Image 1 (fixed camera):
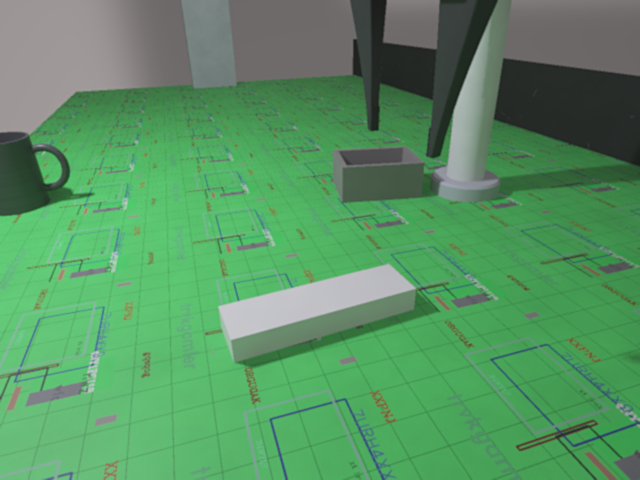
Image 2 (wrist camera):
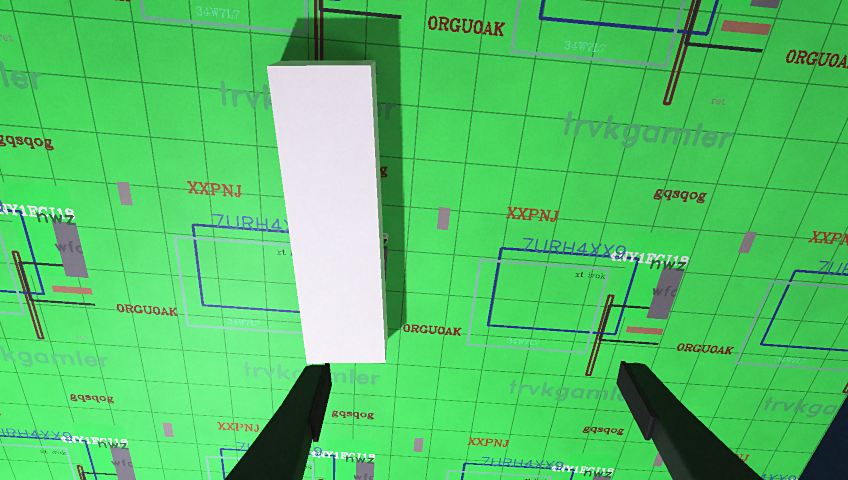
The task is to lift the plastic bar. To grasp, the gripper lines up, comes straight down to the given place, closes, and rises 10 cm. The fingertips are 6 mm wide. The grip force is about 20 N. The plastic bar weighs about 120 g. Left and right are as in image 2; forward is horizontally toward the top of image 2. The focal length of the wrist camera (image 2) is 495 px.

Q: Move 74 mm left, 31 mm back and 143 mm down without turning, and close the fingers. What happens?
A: A finger hits the plastic bar on the way in.
